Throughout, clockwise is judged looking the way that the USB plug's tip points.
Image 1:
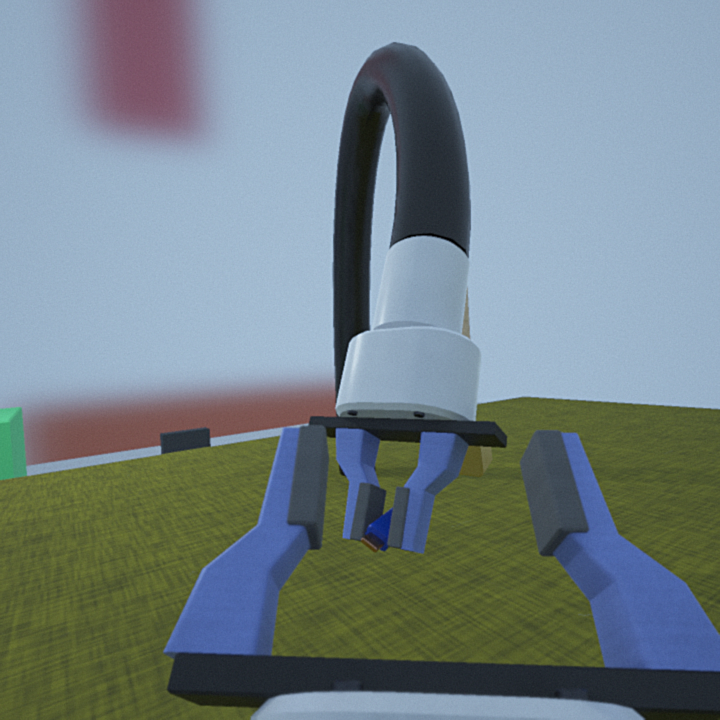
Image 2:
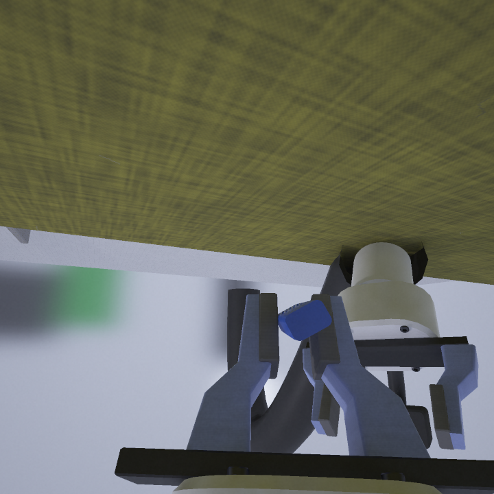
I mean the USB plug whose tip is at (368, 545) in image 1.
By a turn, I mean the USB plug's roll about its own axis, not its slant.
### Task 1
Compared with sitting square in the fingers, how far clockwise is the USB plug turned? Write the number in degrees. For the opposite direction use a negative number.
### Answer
-29

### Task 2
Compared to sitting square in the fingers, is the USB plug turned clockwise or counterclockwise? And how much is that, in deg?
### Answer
29° counterclockwise
